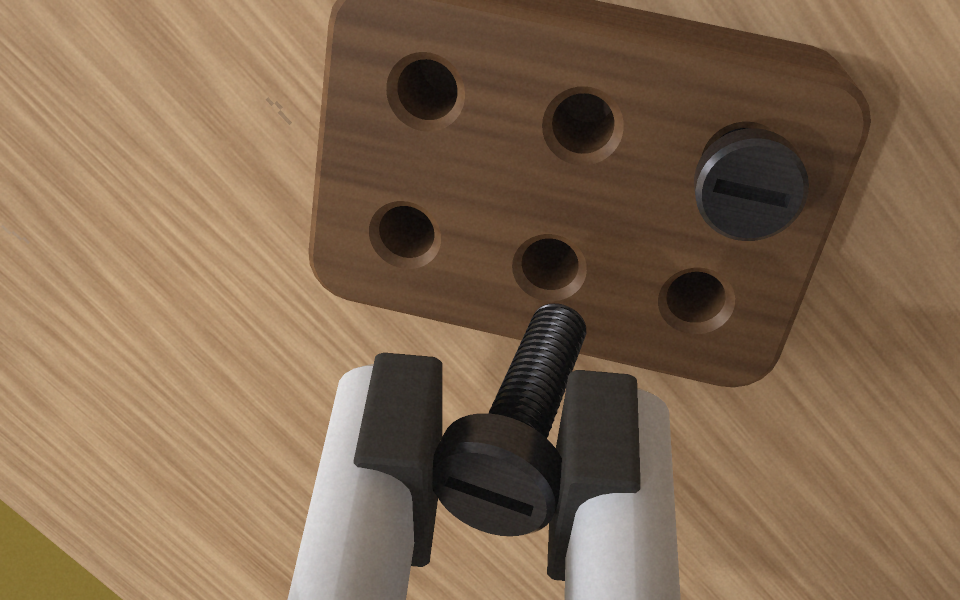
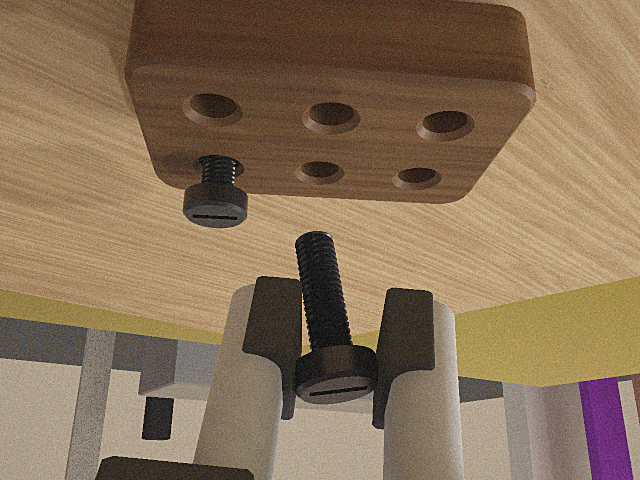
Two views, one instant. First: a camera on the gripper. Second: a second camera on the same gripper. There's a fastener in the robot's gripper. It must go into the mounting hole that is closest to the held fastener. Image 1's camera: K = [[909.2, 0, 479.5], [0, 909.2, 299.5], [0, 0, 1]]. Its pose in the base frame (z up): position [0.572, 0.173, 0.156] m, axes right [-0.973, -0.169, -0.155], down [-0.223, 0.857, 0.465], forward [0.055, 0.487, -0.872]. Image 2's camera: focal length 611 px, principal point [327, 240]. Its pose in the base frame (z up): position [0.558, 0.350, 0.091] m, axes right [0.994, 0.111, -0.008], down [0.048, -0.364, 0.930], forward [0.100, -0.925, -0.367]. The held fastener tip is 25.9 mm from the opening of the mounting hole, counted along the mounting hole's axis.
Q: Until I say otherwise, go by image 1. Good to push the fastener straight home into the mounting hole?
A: No. Tilt the fastener's back end 9 deg right and 11 deg to the near side, pivoting on its tip. Shift the fastener 3.1 mm left and 4.6 mm to the far side. Then push it straight in.
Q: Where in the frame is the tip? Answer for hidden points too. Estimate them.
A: [559, 324]
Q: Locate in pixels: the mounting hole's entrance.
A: [549, 268]
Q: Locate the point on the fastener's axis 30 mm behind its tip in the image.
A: [492, 486]
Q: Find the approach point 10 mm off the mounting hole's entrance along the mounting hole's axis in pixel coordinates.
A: [543, 296]
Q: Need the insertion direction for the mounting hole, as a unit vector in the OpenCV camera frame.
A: [0.16, -0.46, 0.87]
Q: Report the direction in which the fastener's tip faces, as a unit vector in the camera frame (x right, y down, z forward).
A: [0.32, -0.59, 0.74]
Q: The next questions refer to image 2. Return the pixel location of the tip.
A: [313, 240]
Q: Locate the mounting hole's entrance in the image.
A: [331, 119]
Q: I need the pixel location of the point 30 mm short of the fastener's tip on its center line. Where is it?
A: [337, 383]
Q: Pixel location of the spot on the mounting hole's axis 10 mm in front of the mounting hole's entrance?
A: [330, 160]
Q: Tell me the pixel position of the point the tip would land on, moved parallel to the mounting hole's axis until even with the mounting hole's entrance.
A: [315, 130]
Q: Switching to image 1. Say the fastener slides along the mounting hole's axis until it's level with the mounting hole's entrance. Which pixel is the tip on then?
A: [572, 246]
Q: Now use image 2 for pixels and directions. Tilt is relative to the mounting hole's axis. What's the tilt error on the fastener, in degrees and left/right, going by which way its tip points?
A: 9° left
